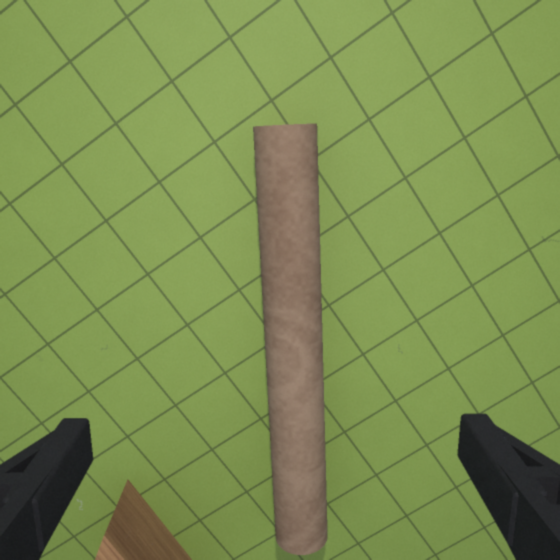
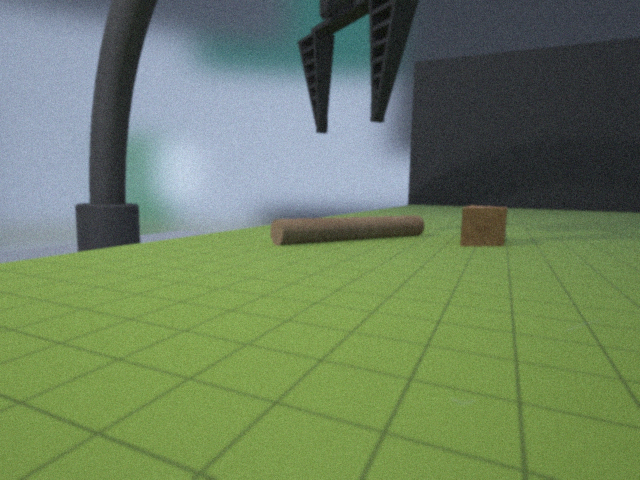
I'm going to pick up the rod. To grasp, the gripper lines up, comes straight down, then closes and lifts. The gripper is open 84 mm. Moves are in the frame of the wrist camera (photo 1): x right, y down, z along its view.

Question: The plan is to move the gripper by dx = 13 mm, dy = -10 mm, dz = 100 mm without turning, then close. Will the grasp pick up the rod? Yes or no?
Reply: Yes

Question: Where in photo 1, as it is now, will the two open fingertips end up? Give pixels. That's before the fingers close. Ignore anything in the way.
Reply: (207, 343) and (409, 341)

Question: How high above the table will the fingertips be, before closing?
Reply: 9 mm
